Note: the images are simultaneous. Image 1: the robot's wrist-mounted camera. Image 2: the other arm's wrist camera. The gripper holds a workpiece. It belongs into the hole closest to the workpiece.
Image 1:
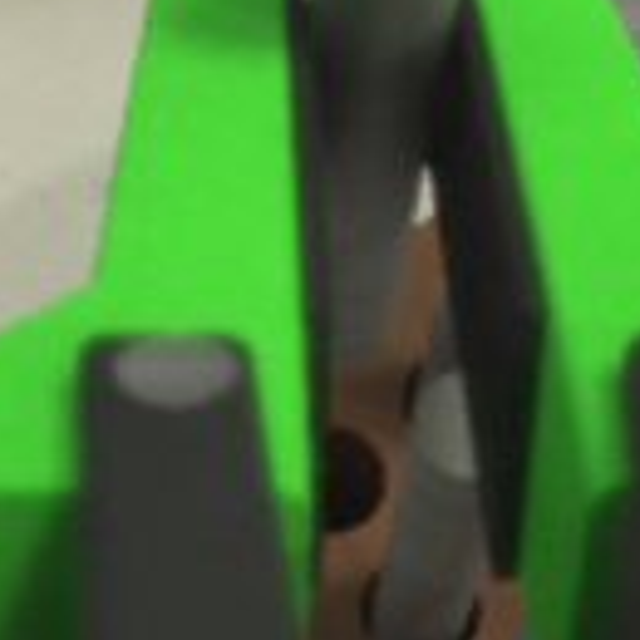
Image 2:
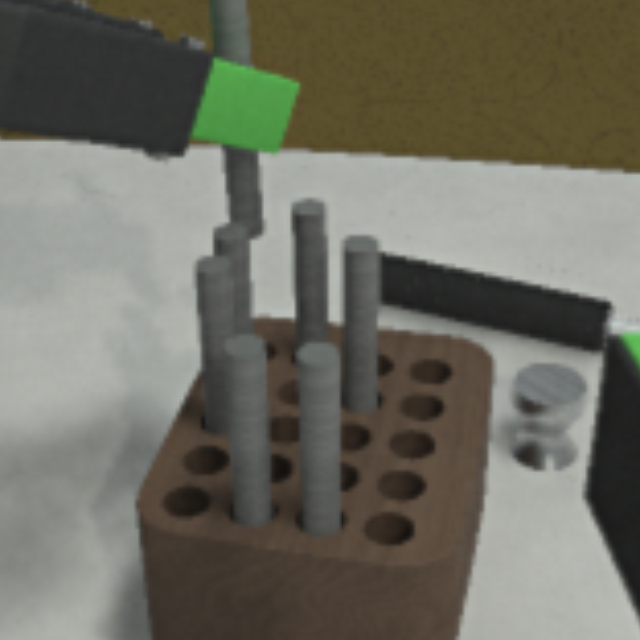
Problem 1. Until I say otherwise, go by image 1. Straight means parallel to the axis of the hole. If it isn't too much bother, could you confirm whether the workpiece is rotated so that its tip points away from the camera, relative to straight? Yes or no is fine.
Yes
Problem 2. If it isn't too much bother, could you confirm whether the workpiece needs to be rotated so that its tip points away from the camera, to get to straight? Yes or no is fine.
No
